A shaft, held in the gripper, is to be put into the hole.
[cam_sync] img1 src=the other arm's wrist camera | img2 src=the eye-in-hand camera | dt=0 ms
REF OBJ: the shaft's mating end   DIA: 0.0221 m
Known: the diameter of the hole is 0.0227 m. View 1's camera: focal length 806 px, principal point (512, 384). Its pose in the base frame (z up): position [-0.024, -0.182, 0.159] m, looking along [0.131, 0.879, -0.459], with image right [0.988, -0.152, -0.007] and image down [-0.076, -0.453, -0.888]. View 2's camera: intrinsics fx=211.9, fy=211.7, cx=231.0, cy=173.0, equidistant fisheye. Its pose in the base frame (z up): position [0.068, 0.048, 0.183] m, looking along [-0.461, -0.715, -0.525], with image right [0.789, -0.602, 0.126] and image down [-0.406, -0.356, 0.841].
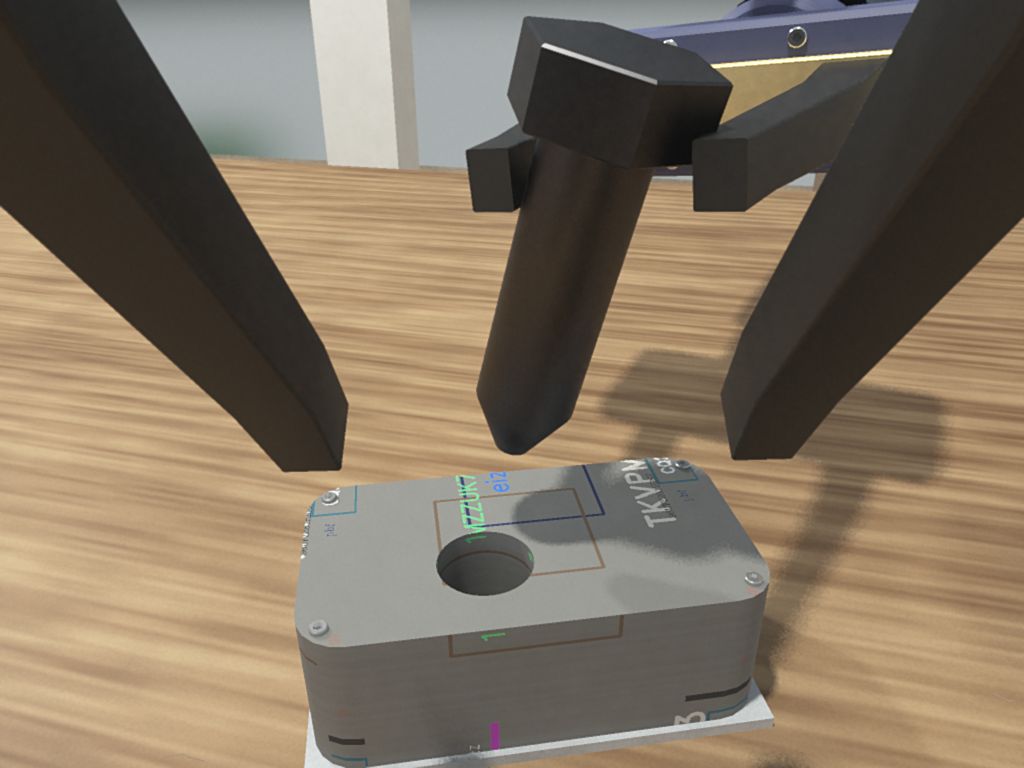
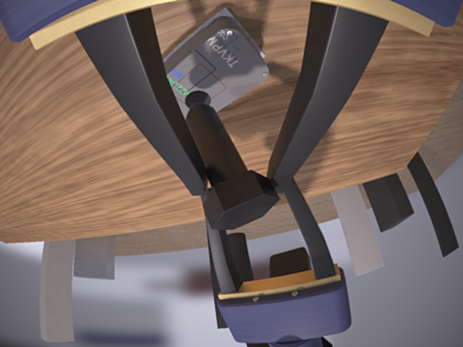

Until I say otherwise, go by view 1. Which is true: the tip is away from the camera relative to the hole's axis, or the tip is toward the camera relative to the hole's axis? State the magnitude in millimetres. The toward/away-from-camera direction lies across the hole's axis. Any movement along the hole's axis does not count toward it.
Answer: 12.2 mm away

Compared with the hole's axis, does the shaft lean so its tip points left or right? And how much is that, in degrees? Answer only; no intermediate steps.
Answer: 13 deg left

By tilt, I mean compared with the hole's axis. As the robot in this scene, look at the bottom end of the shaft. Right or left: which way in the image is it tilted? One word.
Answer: left

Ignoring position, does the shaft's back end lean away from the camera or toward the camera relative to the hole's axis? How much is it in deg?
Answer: 8 deg toward

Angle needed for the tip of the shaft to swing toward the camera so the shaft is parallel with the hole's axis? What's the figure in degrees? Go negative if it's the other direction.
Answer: 8
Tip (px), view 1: (511, 443)
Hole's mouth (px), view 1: (485, 562)
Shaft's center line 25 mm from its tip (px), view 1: (537, 354)
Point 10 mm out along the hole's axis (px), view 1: (484, 527)
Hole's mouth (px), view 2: (197, 101)
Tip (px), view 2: (195, 106)
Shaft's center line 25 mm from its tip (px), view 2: (206, 128)
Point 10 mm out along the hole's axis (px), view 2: (198, 108)
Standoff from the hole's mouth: 24.2 mm
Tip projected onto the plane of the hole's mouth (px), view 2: (195, 88)
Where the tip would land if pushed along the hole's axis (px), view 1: (512, 528)

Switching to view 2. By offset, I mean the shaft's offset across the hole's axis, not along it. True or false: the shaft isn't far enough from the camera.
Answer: True

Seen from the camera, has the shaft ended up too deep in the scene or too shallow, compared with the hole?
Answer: Too shallow
